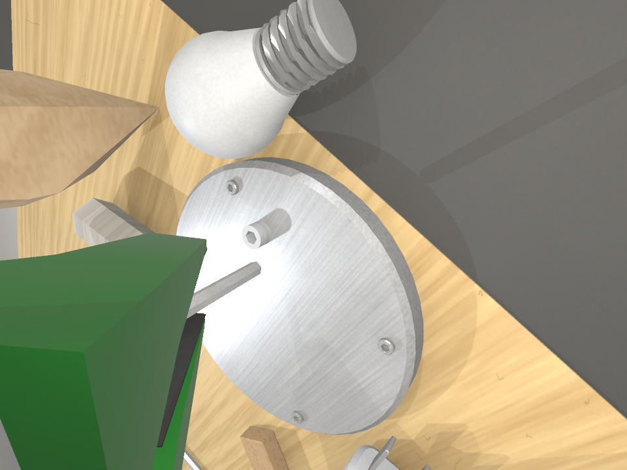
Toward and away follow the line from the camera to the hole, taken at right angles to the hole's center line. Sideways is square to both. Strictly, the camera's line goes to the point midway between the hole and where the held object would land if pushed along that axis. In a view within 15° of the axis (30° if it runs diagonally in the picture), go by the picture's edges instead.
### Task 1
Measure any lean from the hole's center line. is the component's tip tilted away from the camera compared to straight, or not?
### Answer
yes
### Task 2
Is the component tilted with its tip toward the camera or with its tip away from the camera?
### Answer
It's tilted 10.8° with its tip away from the camera.
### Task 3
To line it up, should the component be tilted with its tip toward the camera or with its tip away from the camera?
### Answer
Tilt it 10.8° with its tip toward the camera.
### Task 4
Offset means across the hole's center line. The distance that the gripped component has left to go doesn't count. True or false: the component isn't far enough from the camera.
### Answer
True
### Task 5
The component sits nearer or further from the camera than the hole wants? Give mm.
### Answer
Nearer, 5.7 mm.
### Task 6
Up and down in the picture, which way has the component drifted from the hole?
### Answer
Down
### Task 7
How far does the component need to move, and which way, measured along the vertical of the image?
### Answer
8.8 mm toward the top
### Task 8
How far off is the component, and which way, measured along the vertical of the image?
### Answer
8.8 mm toward the bottom
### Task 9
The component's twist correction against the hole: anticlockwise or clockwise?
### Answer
The twist correction is clockwise.
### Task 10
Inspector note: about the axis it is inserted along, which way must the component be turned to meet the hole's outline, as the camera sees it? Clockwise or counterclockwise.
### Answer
clockwise
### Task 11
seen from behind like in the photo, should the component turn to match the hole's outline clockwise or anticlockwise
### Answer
clockwise
